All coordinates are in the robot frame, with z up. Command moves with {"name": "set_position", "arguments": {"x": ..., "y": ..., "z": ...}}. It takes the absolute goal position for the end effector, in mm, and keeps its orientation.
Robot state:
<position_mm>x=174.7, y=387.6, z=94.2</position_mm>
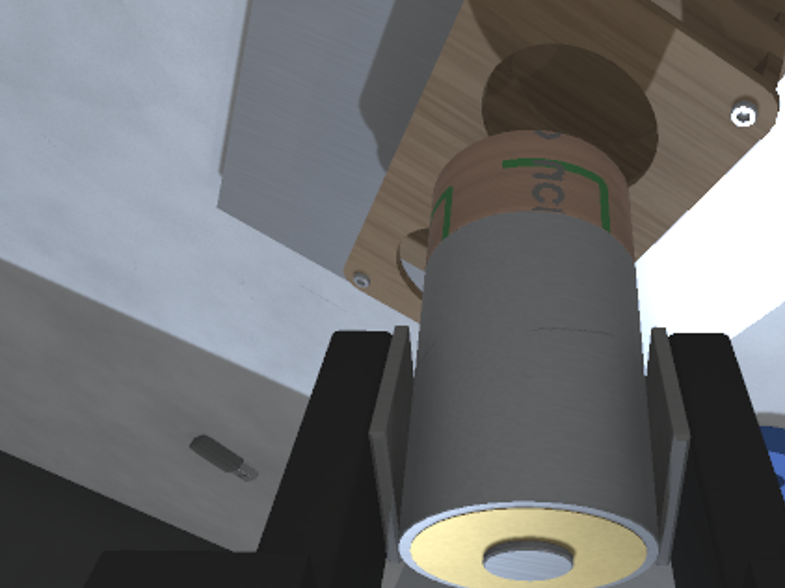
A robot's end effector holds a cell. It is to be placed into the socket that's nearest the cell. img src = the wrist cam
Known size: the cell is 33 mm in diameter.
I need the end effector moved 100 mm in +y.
{"name": "set_position", "arguments": {"x": 174.7, "y": 487.6, "z": 94.2}}
